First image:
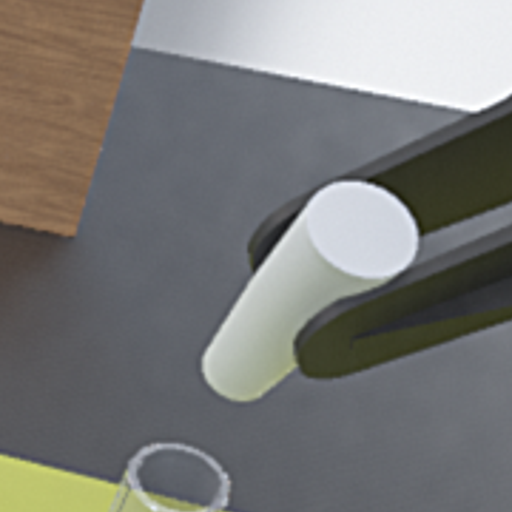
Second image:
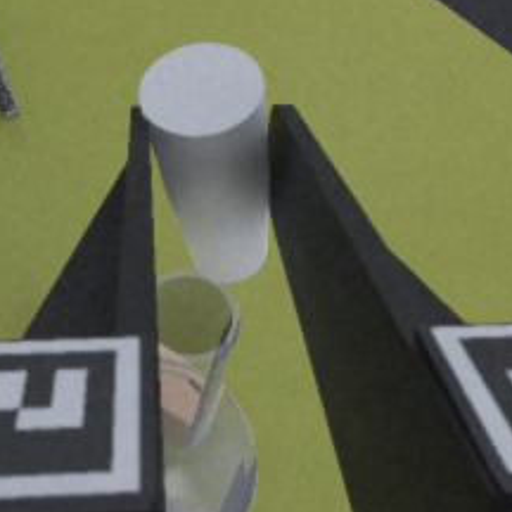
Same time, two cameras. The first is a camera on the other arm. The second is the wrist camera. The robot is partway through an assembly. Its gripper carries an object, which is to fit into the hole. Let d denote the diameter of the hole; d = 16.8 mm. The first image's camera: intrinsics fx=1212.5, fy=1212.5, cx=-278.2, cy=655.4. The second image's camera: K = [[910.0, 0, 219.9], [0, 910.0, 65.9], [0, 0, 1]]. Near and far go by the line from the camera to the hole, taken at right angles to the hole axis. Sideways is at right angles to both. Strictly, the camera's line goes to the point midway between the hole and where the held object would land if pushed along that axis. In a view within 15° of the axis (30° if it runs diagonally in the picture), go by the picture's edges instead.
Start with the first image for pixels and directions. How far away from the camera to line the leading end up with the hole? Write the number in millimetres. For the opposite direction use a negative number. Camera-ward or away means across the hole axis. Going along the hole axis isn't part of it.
-4.3
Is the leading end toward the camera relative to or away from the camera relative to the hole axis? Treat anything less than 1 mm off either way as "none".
away
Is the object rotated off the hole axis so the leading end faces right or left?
left
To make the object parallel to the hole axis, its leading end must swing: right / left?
right
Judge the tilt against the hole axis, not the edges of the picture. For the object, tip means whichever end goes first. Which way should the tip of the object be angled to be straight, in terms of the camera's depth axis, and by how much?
Toward the camera, 11°
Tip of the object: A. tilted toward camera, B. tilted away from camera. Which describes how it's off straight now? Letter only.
B
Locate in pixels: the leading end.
(236, 369)
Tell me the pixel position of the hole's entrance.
(179, 479)
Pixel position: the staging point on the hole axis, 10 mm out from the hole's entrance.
(196, 445)
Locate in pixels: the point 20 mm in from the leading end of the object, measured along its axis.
(292, 306)
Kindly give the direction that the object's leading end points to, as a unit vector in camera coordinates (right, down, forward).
[-0.07, 0.31, 0.95]
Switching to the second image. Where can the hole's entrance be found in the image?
(189, 314)
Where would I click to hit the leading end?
(229, 249)
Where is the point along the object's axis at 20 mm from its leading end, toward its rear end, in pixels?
(216, 177)
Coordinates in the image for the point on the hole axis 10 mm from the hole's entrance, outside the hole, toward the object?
(196, 285)
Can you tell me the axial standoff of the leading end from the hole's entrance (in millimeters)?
26.4
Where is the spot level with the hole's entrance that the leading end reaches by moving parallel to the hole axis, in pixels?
(206, 329)
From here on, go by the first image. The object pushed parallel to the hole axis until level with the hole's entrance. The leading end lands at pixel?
(188, 466)
